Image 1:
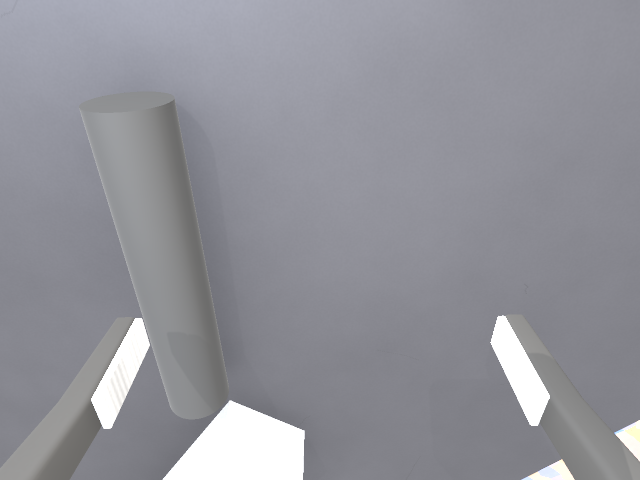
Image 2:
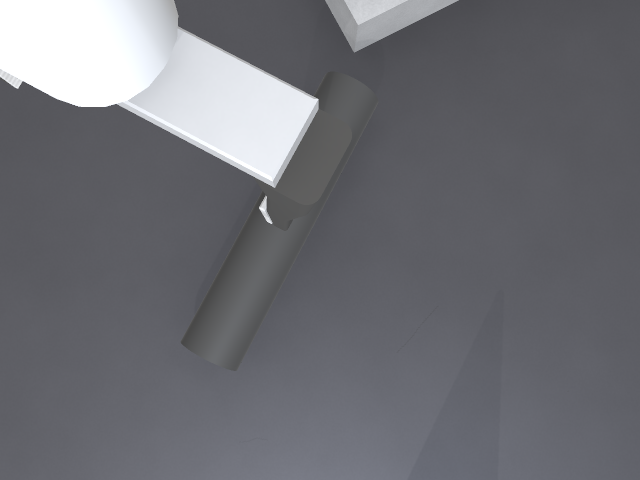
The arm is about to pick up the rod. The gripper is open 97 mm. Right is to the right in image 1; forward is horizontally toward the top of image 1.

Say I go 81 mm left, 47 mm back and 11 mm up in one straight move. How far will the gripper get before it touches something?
All the way
